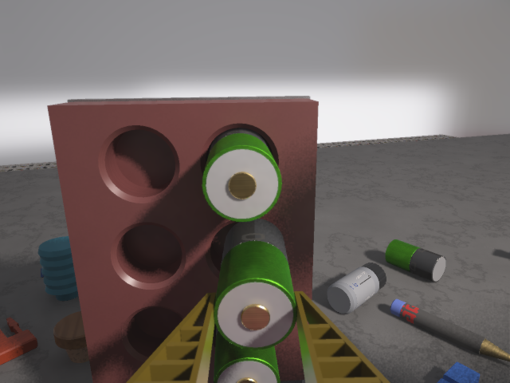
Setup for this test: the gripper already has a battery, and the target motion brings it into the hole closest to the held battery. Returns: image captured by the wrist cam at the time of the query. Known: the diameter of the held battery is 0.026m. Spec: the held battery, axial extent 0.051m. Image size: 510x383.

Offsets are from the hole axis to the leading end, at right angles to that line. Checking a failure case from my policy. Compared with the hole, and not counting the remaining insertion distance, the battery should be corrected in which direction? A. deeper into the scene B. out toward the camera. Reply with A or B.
A
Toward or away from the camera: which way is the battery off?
Toward the camera
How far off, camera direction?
3.3 mm too close to the camera.
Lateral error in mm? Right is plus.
5.7 mm
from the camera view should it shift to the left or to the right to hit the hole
to the left
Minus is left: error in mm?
5.7 mm
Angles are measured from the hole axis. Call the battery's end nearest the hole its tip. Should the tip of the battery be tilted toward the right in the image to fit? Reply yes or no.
no
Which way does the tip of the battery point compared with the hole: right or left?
Right
